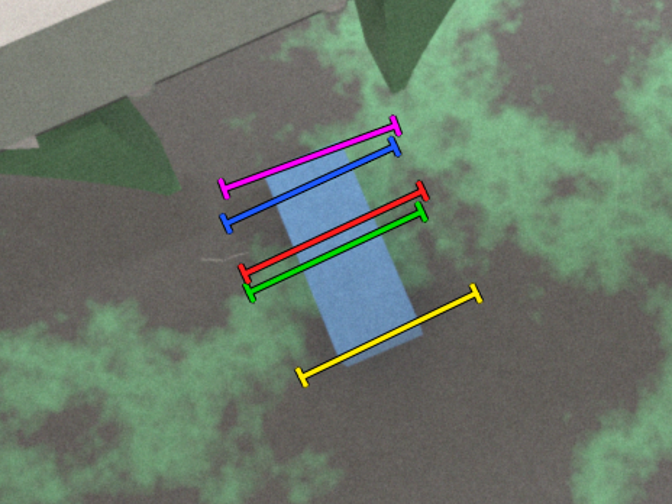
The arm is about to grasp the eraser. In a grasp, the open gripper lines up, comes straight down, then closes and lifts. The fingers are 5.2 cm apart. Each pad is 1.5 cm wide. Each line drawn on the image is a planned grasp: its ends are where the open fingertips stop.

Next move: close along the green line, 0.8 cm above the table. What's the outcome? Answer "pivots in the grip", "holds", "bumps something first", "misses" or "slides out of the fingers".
holds
